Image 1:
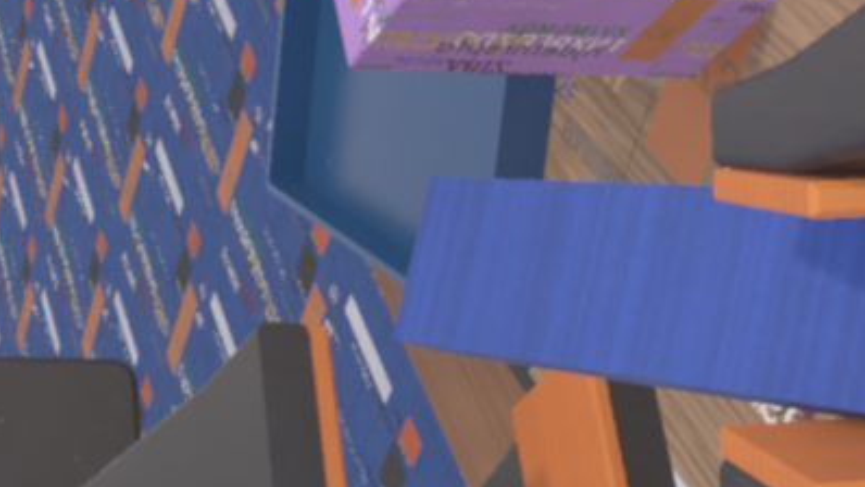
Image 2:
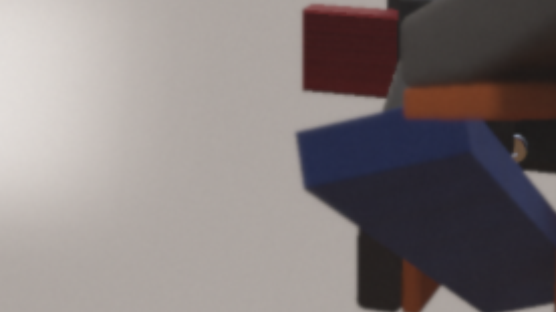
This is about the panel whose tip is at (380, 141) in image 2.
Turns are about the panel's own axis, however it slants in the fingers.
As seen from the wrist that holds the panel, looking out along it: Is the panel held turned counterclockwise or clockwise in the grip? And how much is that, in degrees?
Clockwise, 19.0 deg

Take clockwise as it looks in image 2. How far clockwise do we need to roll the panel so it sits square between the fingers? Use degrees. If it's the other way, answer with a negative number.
19.0

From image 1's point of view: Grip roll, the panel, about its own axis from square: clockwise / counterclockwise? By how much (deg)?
Clockwise, 19.0 deg

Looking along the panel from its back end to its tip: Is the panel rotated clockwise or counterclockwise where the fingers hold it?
Clockwise
